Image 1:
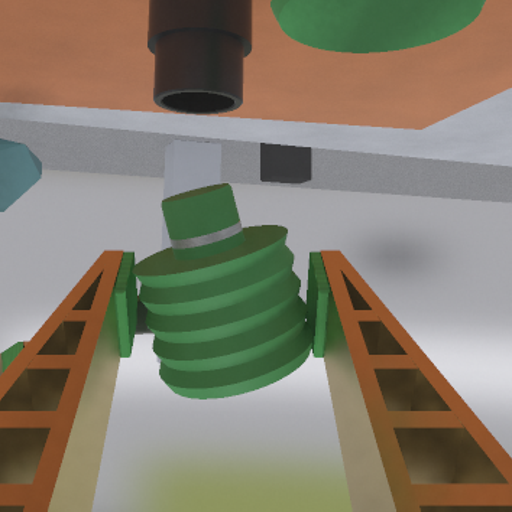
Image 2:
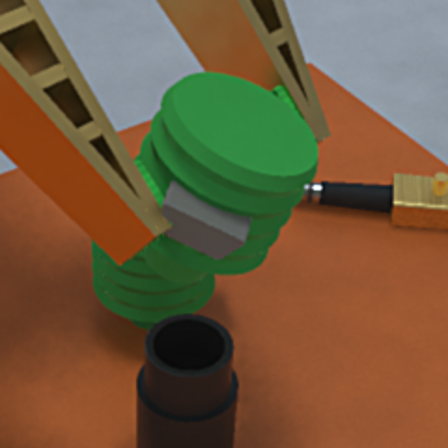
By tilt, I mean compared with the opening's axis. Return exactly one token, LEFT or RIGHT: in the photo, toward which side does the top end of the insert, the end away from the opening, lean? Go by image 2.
RIGHT
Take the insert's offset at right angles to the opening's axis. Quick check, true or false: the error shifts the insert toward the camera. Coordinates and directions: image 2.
False
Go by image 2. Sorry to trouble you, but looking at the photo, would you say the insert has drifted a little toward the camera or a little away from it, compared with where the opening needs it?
away
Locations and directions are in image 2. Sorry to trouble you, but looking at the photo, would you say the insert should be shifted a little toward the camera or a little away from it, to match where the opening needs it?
toward
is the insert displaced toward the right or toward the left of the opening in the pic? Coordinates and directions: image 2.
toward the left
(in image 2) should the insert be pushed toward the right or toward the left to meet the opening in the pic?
toward the right
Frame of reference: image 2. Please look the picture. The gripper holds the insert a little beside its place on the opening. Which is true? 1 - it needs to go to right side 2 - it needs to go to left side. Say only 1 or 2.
1
